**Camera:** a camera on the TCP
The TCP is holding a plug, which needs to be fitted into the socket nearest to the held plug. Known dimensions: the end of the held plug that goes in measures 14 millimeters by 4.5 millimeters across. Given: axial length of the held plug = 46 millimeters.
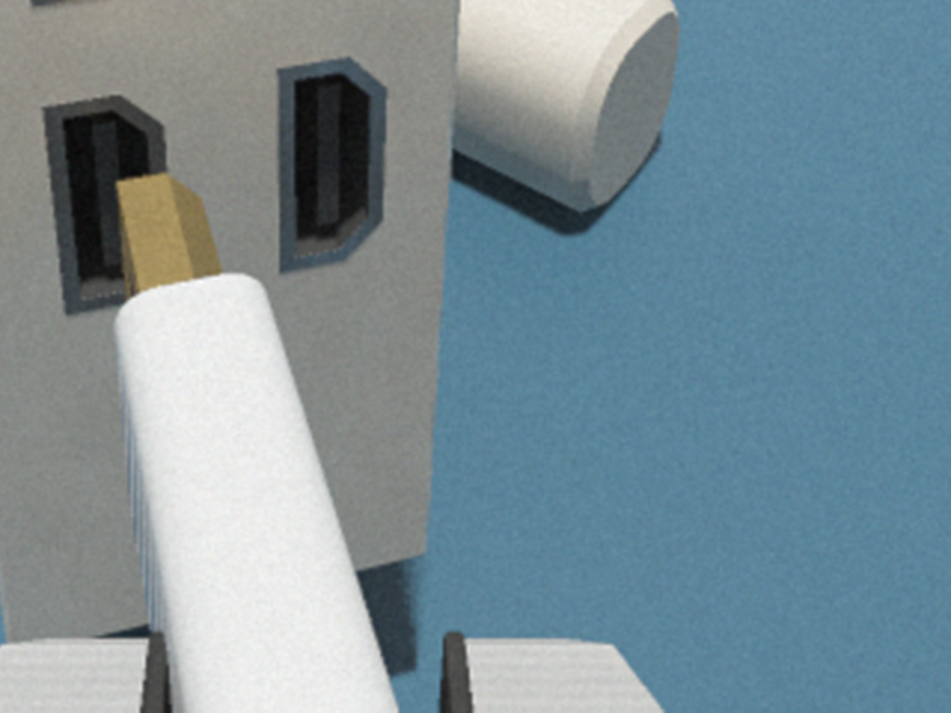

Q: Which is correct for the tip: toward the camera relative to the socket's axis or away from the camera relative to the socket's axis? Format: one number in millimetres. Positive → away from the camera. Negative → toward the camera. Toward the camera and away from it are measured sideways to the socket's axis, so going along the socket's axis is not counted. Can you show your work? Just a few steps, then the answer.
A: Tip at (164, 268), socket at (111, 205)
Gap along the axis ≈ 7.1 mm
Pushed straight in, it lands at (144, 183)
Its miss has a component of 12.8 px toward the camera
Scale that way ≈ 12.58 px/mm
Offset = 12.8 / 12.58 = 1.0 mm
Answer: -1.0
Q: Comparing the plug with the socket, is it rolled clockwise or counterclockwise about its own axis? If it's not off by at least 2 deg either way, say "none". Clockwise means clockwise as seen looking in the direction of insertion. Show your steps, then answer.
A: Across its tip, its midline runs from (123, 276) to (203, 260)
Matched to the socket, that would run from (123, 276) to (203, 260)
So it's rolled about 0°
Answer: none
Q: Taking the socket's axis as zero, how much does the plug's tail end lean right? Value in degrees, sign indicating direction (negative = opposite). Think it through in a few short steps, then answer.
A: Tip at (164, 268)
20 mm back along its center line: (241, 598)
If it were straight, that would be at (241, 598)
The difference has a component of 0.3 px right
At about 23.34 px/mm, that's 0.3 / 23.34 = 0.0 mm
Its tail end leans asin(0.0 / 20) = 0° that way
Answer: 0
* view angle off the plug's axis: 45 deg
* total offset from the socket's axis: 2.4 mm
